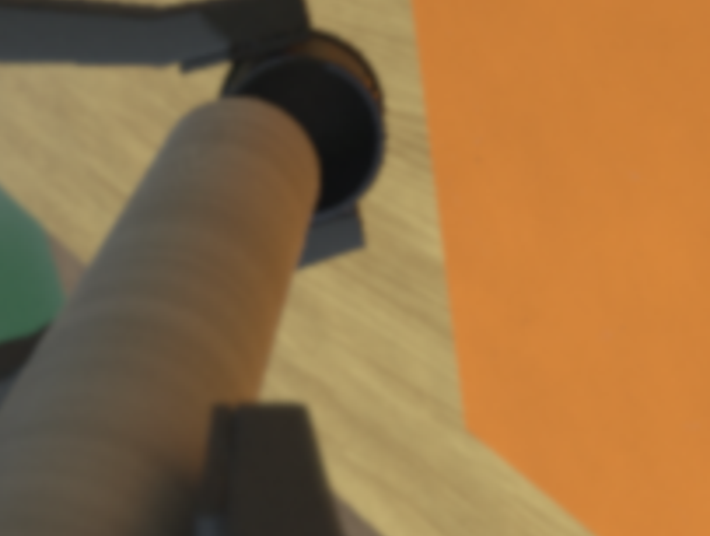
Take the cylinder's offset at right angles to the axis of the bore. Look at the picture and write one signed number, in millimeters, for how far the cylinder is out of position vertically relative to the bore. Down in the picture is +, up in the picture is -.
+2 mm
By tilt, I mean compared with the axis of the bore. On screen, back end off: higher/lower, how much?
Lower, 9.1°
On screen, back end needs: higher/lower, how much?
Higher, 9.1°
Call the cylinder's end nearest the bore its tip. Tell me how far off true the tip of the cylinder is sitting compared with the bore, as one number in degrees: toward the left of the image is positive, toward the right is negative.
-6.7°
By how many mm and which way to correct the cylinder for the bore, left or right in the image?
8 mm right
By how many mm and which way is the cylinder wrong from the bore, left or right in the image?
8 mm left
